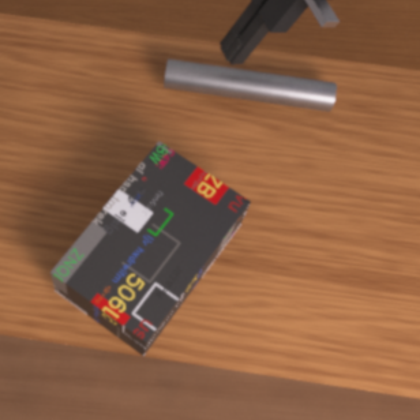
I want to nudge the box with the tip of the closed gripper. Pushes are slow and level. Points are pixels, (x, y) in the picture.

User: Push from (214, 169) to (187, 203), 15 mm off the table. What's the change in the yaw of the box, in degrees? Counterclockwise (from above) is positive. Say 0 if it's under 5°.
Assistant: 0
